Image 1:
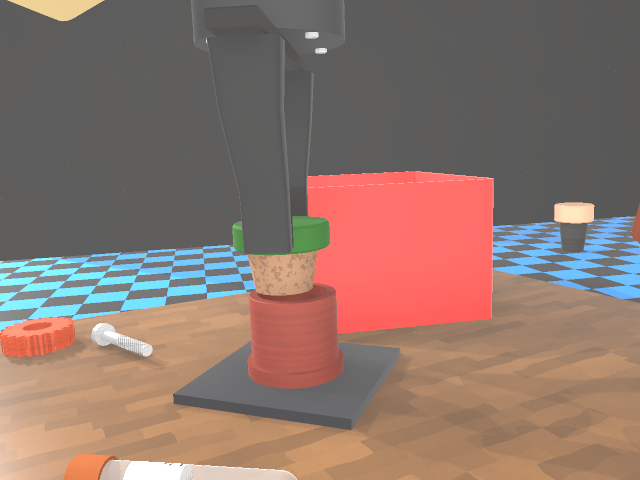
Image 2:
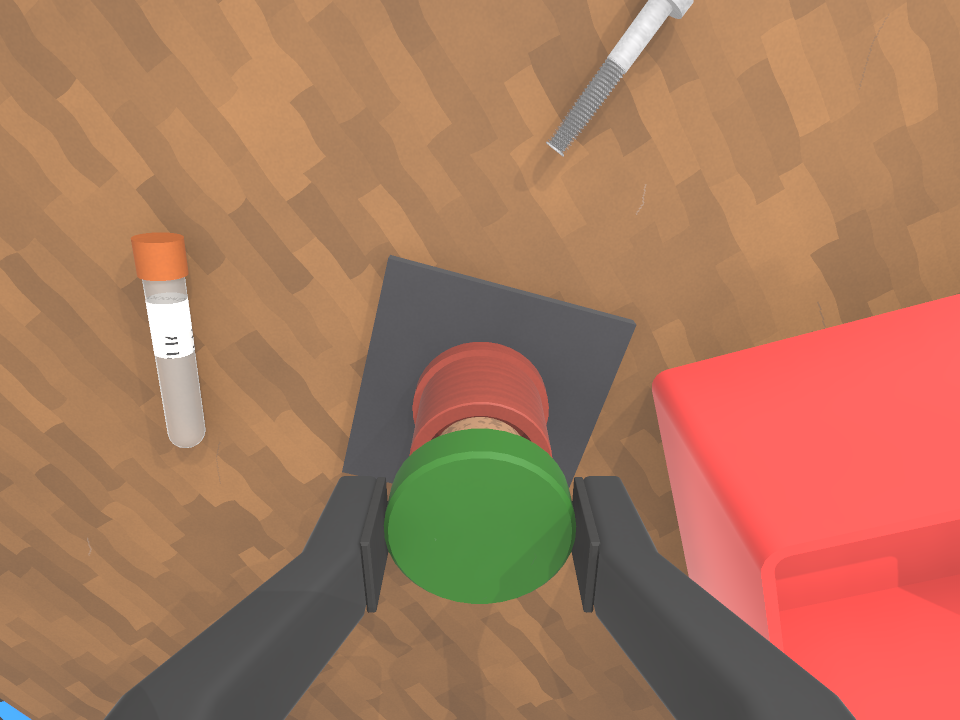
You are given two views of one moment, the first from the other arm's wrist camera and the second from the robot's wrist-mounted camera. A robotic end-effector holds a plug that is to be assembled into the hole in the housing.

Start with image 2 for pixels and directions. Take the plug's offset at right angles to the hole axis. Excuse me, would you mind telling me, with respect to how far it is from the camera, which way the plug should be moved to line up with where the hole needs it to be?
Farther from the camera
